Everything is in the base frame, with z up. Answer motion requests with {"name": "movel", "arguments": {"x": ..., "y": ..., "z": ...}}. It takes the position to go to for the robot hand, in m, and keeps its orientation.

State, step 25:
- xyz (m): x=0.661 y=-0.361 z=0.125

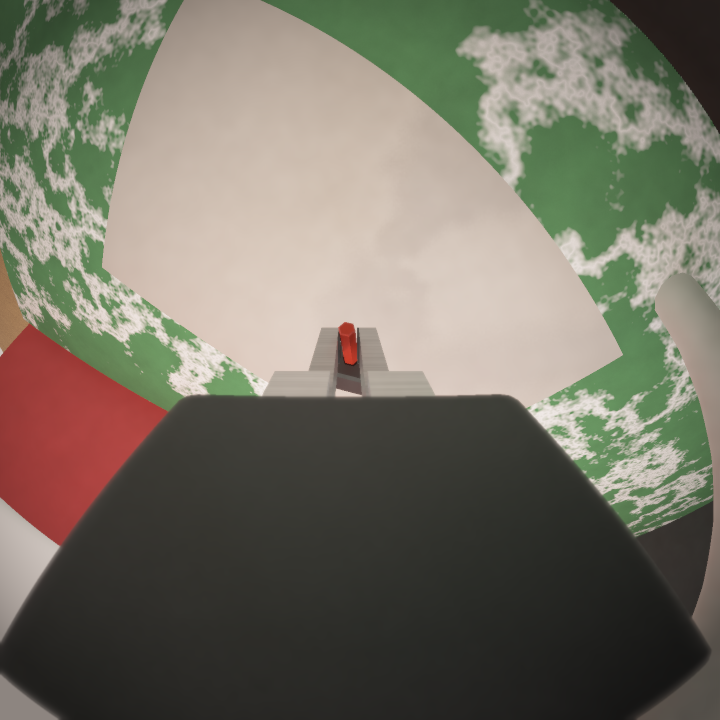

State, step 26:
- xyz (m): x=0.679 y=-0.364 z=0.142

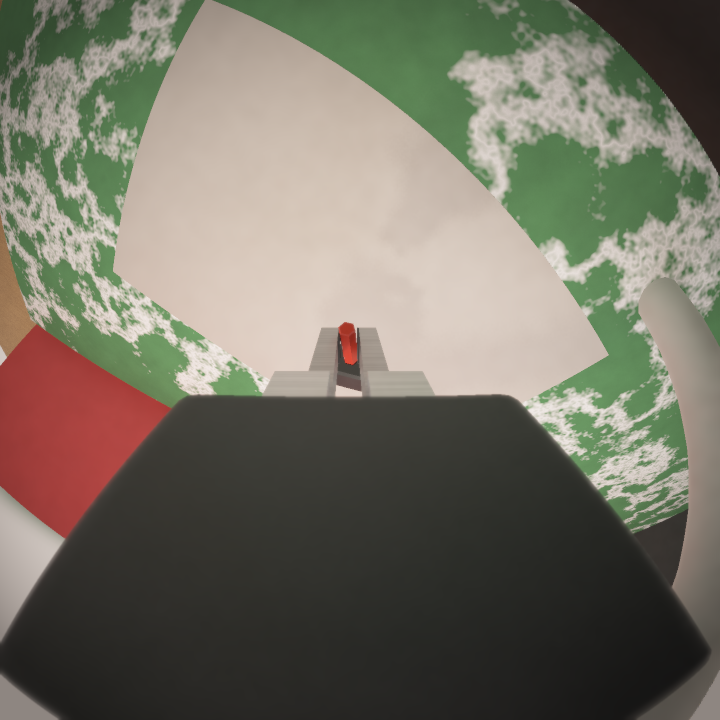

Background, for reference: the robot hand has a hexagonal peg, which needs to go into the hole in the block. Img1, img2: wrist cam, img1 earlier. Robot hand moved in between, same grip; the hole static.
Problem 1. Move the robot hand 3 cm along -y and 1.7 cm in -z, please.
{"name": "movel", "arguments": {"x": 0.679, "y": -0.394, "z": 0.125}}
